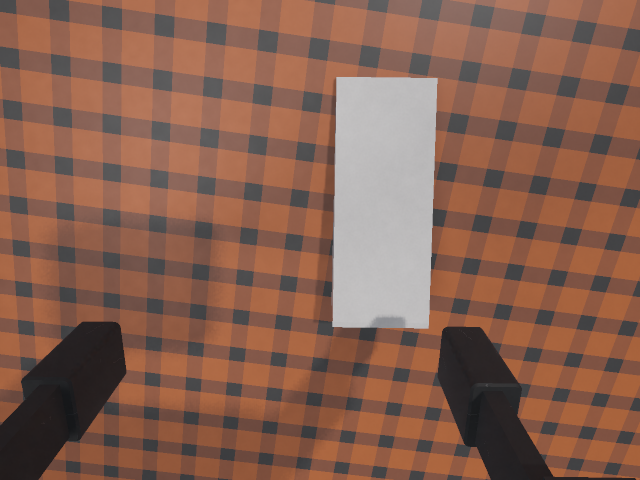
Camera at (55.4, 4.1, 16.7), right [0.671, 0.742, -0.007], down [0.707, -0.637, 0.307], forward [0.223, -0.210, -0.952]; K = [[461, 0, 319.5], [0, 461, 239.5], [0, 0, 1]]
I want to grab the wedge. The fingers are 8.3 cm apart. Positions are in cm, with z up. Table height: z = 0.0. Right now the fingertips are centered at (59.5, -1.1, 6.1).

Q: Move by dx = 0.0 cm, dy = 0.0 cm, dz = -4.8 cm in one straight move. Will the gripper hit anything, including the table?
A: Yes

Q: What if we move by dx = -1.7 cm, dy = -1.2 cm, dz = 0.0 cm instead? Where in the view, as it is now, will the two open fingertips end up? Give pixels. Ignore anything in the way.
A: (43, 332) and (361, 337)

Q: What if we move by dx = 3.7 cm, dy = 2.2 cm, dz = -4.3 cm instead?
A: (291, 316) and (521, 319)

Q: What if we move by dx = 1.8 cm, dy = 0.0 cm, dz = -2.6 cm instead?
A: (199, 343) and (454, 347)

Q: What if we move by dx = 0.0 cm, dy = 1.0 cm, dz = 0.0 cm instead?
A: (148, 326) and (468, 331)

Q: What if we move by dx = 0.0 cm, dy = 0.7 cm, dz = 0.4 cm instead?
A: (136, 340) and (465, 344)
